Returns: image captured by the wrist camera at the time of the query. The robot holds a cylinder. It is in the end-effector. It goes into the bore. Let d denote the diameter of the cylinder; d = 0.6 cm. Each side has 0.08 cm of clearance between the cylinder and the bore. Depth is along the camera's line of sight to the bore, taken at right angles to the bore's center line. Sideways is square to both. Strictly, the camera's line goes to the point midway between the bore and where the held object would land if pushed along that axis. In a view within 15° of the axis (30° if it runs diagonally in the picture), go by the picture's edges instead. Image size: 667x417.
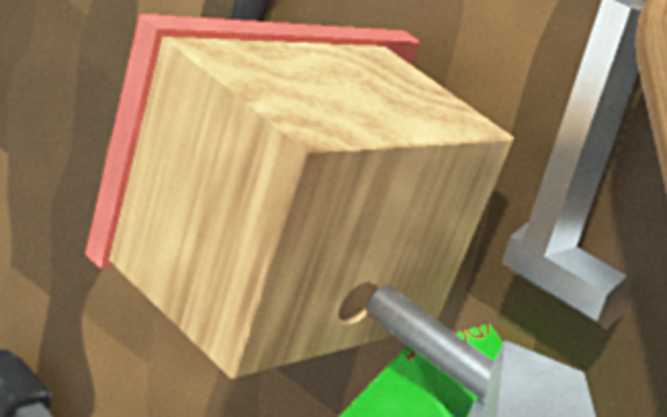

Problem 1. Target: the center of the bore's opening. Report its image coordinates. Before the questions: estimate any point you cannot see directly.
[358, 303]
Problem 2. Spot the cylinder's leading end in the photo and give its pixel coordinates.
[378, 300]
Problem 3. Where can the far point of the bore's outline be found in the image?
[368, 311]
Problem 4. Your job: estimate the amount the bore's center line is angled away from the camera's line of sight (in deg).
58°
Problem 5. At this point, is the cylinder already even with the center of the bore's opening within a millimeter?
yes
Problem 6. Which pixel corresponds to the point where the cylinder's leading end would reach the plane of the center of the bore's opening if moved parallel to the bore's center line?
[376, 298]
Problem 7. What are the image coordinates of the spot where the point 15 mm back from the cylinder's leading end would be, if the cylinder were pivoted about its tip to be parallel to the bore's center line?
[442, 354]
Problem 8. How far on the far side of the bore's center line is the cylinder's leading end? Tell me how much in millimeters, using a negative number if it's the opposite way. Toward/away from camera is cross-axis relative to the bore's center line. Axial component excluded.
3.2
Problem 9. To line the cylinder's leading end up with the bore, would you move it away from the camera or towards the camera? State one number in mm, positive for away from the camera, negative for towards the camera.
-3.2
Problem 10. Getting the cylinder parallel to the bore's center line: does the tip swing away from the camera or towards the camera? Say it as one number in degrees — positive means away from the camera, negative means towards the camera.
4
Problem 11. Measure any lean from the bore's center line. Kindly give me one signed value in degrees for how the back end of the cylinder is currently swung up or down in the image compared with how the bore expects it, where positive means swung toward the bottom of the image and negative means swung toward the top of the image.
-3°
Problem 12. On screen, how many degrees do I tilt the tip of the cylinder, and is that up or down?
3°, up
